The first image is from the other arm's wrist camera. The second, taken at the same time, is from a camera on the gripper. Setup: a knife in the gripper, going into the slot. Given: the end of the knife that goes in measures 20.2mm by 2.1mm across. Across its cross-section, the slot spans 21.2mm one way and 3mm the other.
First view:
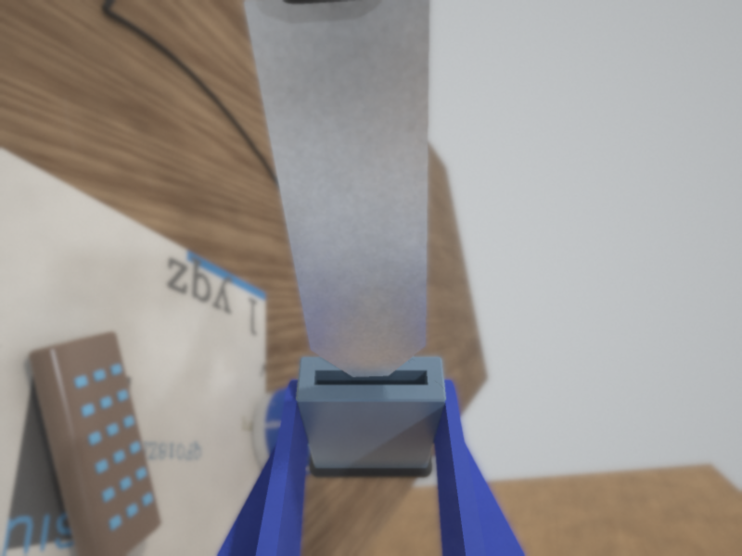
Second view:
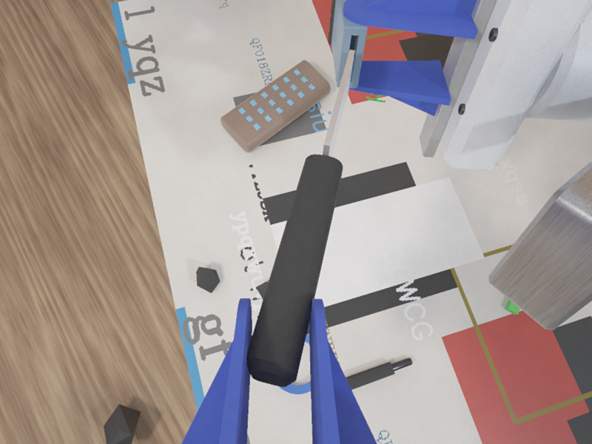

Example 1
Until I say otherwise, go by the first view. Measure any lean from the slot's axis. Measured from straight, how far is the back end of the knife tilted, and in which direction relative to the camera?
14°, away from the camera
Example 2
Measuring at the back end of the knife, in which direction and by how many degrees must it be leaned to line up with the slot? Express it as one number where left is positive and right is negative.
-3°
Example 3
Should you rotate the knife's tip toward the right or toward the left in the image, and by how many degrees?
Toward the left, 3°
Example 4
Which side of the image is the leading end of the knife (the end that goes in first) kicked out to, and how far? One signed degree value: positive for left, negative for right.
-3°
